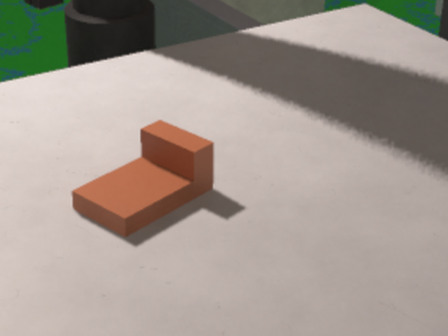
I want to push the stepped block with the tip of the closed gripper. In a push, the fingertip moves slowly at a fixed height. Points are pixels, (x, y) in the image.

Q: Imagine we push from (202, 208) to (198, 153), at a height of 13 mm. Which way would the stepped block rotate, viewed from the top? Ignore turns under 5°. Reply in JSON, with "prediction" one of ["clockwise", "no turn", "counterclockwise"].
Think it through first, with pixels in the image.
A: In the image, it goes mostly up.
The center of mass is at (152, 178).
The push's line passes right of the center of mass.
Pushing up, right of the center of mass, turns it counterclockwise.
Answer: {"prediction": "counterclockwise"}
